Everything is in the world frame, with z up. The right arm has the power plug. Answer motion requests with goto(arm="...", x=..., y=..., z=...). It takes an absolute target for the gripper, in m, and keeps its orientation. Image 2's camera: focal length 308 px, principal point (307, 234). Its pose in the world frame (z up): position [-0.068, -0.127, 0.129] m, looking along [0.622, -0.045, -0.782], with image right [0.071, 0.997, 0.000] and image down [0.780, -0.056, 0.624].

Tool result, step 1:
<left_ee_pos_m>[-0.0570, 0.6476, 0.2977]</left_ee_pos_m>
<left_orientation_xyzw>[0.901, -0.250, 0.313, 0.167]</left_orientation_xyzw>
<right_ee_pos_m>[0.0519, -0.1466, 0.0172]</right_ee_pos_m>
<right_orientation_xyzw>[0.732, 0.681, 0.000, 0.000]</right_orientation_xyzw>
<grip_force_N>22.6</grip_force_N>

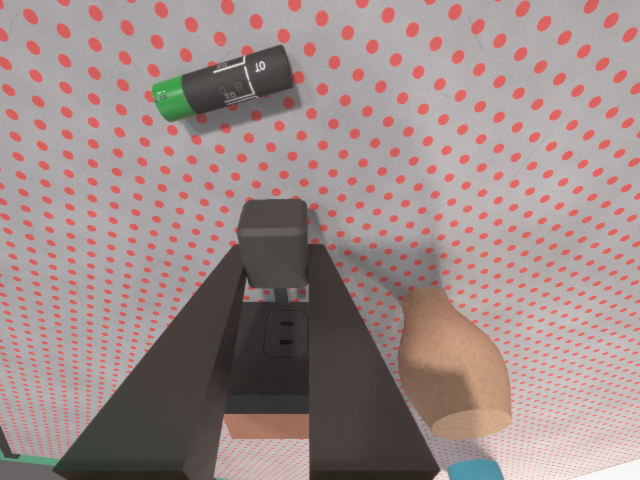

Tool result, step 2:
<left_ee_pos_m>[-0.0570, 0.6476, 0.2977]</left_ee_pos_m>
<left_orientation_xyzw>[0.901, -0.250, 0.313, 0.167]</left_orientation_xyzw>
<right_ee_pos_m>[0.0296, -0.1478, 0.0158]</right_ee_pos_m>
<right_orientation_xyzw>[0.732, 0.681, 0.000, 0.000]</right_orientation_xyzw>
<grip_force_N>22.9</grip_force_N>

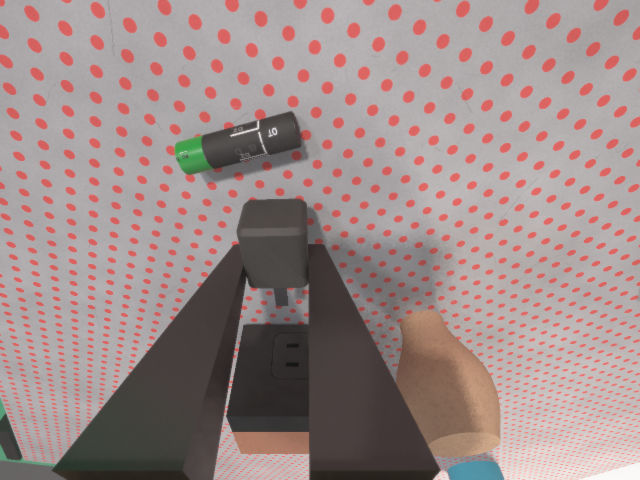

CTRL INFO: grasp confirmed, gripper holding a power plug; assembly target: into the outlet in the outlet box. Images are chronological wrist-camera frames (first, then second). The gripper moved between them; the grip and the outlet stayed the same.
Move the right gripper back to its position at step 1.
goto(arm="right", x=0.0519, y=-0.1466, z=0.0172)
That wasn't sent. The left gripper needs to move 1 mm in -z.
goto(arm="left", x=-0.0570, y=0.6476, z=0.2967)
